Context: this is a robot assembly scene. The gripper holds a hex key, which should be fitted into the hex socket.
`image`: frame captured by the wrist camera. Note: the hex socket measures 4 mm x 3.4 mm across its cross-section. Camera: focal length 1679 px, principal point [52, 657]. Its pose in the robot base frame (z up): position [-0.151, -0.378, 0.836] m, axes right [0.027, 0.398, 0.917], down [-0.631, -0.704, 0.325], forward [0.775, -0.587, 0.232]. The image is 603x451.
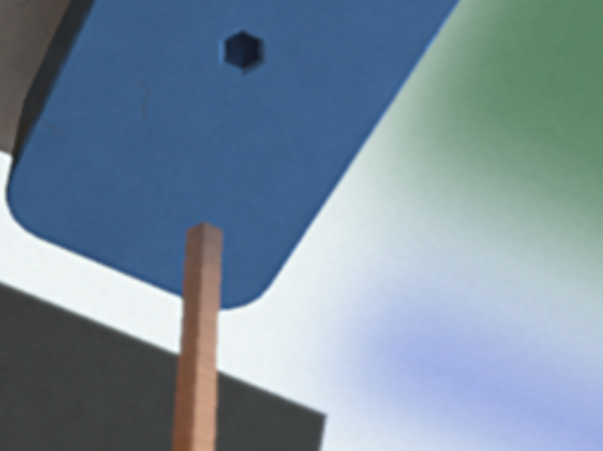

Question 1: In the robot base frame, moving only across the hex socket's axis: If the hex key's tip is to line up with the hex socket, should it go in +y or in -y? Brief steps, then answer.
Move right ≈ 2.1 mm, along [-0.08, 0.39, 0.92]
Move away from the camera ≈ -1.7 mm, along [0.18, -0.90, 0.40]
y: 2.1 × 0.39 + -1.7 × -0.9 = 2.3 mm
Final answer: +y

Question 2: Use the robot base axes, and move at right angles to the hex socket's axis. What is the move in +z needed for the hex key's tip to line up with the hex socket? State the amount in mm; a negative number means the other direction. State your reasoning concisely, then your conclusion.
Move right ≈ 2.1 mm, along [-0.08, 0.39, 0.92]
Move away from the camera ≈ -1.7 mm, along [0.18, -0.90, 0.40]
z: 2.1 × 0.92 + -1.7 × 0.4 = 1.3 mm
Final answer: 1.3

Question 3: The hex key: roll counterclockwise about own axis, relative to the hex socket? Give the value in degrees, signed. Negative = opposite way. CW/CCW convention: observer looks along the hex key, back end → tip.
-5

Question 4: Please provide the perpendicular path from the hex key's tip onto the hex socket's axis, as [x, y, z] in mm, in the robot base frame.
[-0.5, 2.4, 1.2]

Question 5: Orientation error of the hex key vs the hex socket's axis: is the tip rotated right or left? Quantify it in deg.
1 degree left

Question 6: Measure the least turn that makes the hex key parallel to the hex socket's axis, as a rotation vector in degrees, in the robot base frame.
[0, 0, 2]

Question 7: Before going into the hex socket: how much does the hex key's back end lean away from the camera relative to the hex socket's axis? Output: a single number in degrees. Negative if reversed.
-2

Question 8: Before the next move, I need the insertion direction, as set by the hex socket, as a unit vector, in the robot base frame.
[0.98, 0.20, 0.00]

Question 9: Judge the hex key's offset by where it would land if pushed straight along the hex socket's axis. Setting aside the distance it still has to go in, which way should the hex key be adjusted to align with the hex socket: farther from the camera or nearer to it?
Nearer

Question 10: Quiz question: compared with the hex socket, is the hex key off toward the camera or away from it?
Away from it
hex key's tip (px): [204, 237]
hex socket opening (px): [241, 52]
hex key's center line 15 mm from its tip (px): [198, 348]
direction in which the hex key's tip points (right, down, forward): [0.09, -0.74, 0.67]
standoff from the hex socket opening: 26.4 mm
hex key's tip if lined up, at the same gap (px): [231, 221]
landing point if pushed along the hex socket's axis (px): [217, 68]
